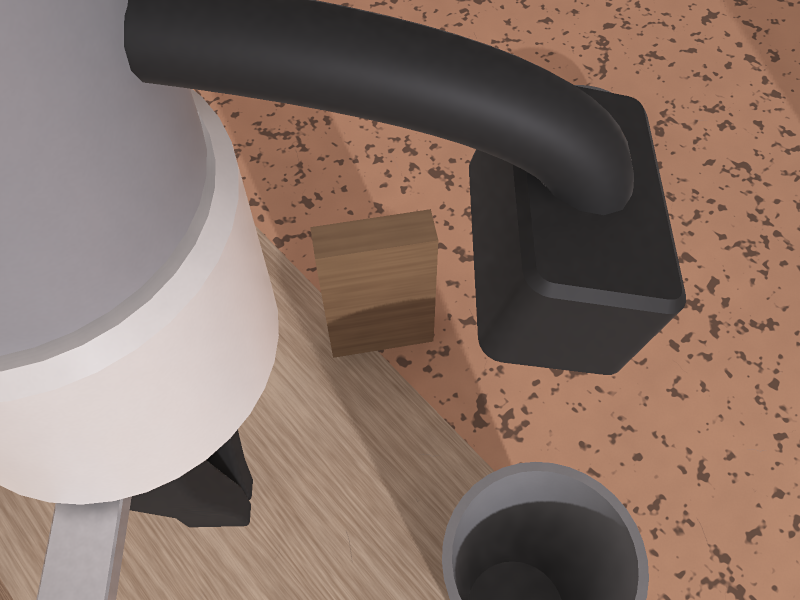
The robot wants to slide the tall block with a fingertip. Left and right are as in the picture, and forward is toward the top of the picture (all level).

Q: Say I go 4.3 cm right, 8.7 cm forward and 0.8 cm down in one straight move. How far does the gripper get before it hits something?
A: All the way
